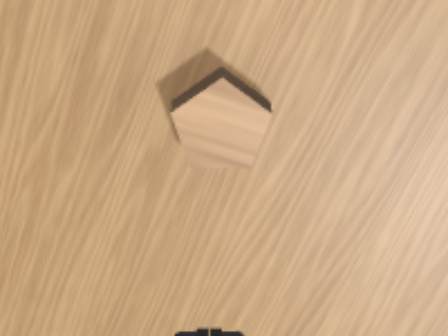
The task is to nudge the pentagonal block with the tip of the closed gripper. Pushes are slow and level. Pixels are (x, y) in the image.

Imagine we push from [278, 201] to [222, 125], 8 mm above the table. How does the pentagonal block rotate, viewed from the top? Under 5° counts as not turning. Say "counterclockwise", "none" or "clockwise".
none
